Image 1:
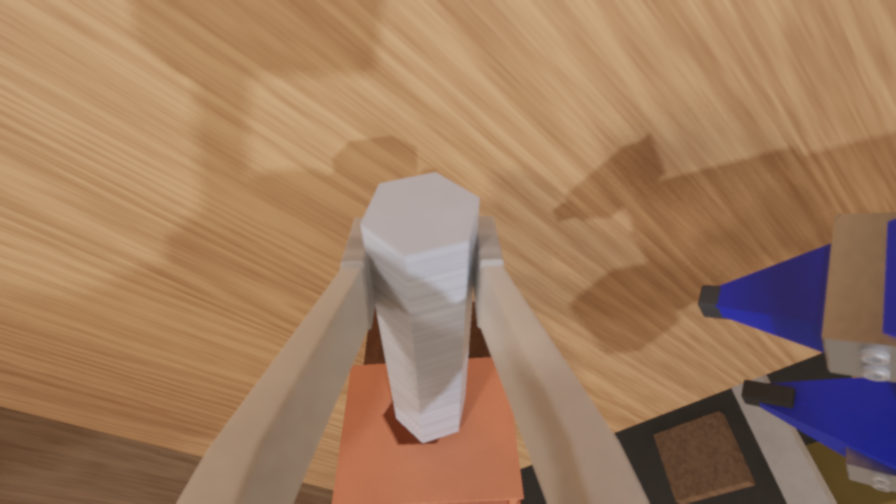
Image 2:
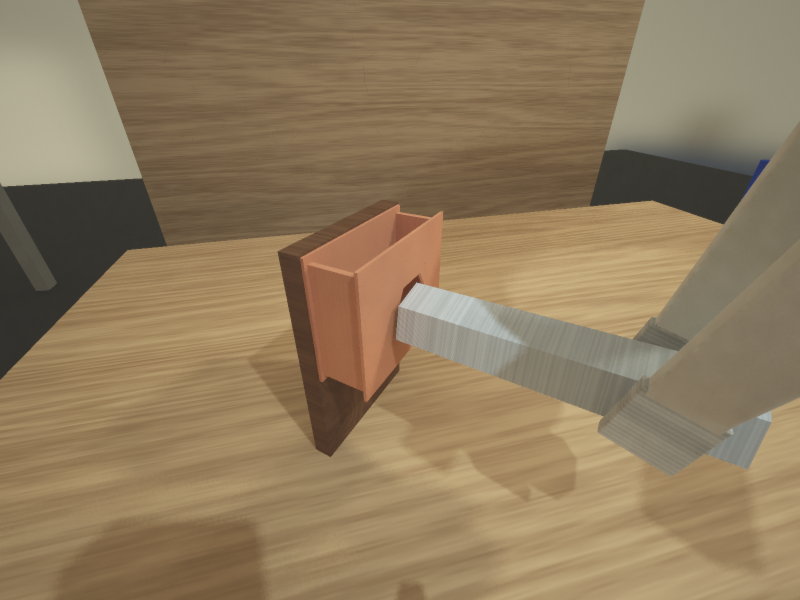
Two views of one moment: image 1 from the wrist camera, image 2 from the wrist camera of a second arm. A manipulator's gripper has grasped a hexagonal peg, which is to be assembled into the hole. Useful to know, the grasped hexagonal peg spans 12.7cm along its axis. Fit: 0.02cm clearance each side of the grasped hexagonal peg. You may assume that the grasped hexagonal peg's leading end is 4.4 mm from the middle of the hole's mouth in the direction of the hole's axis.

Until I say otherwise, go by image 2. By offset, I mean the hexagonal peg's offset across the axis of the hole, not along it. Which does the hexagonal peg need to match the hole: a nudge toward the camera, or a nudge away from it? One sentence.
It needs a nudge away from the camera.
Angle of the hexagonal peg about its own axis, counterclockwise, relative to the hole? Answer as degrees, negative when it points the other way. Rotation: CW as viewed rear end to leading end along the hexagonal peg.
17
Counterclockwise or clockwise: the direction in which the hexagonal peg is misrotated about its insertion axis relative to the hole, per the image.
counterclockwise
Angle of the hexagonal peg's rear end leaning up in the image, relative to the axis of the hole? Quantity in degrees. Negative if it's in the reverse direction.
-1
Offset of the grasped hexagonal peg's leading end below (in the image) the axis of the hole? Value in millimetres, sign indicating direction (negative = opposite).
3.7
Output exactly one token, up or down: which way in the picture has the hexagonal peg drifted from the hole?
down
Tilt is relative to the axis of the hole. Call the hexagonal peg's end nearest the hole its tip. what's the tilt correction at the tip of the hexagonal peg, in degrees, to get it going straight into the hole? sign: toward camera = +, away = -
+5°
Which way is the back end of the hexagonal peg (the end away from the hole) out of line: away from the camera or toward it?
Toward it
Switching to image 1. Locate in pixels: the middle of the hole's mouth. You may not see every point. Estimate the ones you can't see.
(418, 411)
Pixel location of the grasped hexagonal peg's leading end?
(431, 407)
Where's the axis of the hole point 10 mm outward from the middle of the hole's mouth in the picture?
(415, 401)
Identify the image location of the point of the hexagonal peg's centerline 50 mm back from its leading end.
(428, 353)
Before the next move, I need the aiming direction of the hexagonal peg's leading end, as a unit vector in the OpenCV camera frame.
[-0.01, 0.67, 0.74]
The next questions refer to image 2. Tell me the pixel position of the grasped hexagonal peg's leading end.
(413, 314)
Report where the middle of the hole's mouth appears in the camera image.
(411, 306)
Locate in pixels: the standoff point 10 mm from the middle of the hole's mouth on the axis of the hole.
(429, 311)
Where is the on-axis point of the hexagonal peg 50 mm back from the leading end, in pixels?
(512, 346)
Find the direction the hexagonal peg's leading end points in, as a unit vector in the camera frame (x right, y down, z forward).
[-0.83, -0.24, 0.51]
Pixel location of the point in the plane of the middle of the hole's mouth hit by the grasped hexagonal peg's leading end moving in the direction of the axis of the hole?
(405, 312)
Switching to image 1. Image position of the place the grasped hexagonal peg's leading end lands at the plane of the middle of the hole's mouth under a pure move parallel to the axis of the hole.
(432, 411)
